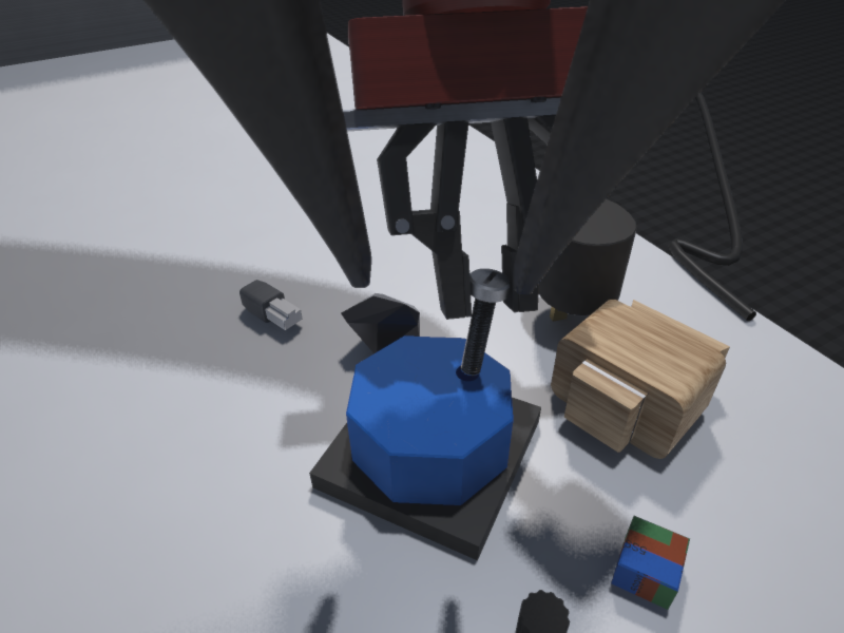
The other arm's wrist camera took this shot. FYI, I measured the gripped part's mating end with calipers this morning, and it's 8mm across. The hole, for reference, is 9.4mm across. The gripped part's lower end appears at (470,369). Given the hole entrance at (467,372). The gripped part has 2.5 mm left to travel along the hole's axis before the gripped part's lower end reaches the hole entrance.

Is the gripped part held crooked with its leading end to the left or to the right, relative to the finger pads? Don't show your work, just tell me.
Left
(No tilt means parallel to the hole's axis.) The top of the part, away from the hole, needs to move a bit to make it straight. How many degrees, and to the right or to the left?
7° to the left
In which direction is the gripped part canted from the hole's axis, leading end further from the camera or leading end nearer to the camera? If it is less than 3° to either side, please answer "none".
Nearer
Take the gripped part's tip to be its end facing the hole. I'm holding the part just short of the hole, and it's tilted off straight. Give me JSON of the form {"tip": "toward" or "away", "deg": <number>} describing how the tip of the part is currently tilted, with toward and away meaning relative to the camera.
{"tip": "toward", "deg": 8}
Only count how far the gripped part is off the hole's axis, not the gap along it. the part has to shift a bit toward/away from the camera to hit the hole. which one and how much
away, 0.9 mm
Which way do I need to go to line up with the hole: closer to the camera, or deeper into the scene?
Deeper into the scene.
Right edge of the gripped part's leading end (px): (480,371)
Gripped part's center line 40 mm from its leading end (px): (489,281)
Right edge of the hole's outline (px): (479,373)
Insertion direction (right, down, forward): [0.01, 0.76, 0.65]
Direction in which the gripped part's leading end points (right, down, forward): [-0.13, 0.83, 0.55]
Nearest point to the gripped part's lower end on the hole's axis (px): (468,368)
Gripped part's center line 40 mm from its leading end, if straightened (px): (475,288)
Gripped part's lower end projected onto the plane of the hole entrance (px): (470,374)
